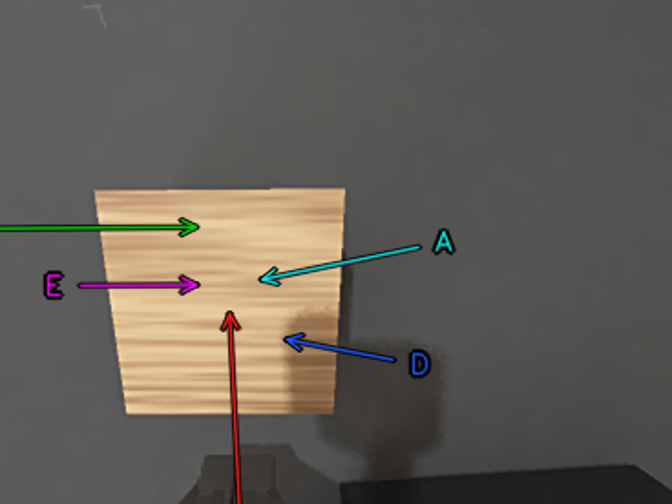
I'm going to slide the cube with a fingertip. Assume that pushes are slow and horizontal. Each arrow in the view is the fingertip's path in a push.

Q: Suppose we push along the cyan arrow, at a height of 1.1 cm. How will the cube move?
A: It slides along with almost no turn.

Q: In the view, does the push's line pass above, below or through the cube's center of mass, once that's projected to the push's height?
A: Through it

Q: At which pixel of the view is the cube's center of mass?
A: [236, 291]

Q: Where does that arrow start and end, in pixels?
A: From [419, 247] to [262, 279]
